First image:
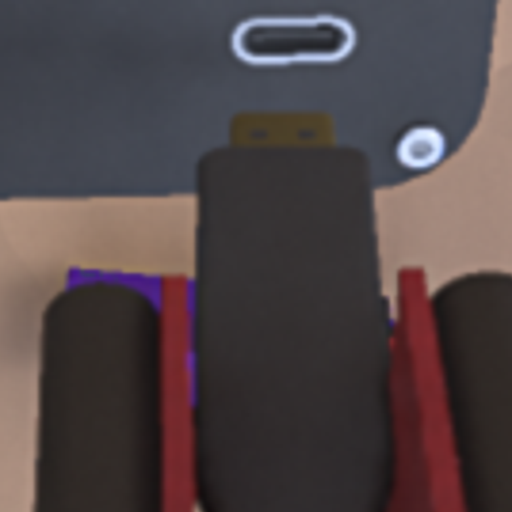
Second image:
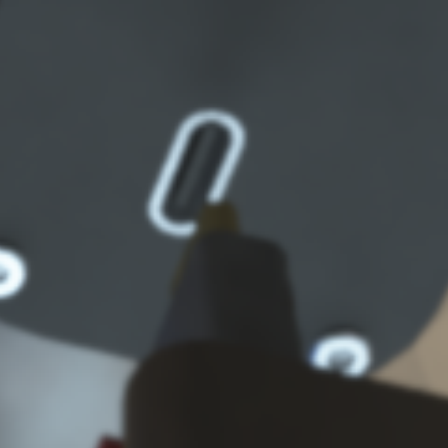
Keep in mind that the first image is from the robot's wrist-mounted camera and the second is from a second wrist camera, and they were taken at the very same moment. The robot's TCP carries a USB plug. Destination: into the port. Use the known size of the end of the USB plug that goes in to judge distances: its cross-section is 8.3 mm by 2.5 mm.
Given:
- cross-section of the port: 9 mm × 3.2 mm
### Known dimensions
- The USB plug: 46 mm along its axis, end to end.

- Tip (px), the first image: [282, 122]
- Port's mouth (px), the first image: [293, 39]
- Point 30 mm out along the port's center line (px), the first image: [317, 275]
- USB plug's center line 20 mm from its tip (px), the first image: [287, 283]
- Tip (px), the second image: [203, 250]
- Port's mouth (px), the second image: [196, 173]
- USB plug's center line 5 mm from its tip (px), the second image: [209, 296]
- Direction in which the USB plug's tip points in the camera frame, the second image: [-0.05, -0.68, 0.73]
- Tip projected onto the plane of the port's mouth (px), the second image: [196, 153]
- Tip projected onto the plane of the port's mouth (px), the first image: [274, 45]
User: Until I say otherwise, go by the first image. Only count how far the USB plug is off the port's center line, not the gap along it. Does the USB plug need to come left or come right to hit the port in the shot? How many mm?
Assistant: Right, 1.6 mm
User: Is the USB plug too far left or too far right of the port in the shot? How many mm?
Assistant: Left, 1.6 mm
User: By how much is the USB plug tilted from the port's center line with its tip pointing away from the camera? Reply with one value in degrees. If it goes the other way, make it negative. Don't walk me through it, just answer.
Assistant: 1
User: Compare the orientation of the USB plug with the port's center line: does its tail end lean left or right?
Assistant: Left
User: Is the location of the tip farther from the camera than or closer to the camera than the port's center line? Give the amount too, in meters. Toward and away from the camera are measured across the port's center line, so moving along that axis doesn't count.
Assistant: 0.0004 m farther
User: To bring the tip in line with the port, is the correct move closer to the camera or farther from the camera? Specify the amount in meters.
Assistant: 0.0004 m closer
